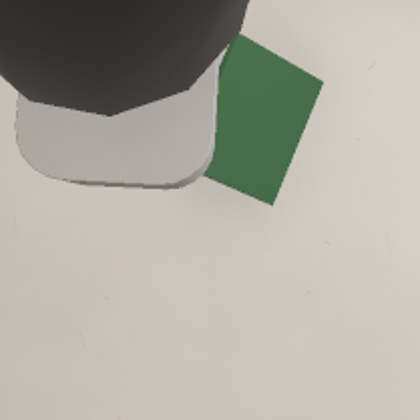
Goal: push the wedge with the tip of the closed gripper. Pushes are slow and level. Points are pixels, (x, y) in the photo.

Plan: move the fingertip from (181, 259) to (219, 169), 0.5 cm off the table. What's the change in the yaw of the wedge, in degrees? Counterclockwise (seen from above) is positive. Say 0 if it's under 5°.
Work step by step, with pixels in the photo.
In the photo, it goes mostly up.
The center of mass is at (240, 116).
The push's line passes through the center of mass.
Pushing up, through the center of mass, slides it with almost no turn.
Answer: 0
